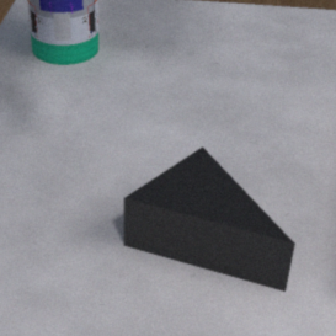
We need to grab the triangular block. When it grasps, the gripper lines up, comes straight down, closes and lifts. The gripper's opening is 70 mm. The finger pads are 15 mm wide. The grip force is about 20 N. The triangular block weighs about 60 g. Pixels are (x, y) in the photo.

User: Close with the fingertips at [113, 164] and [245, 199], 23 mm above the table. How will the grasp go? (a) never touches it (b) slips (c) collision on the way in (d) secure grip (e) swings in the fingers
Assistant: c
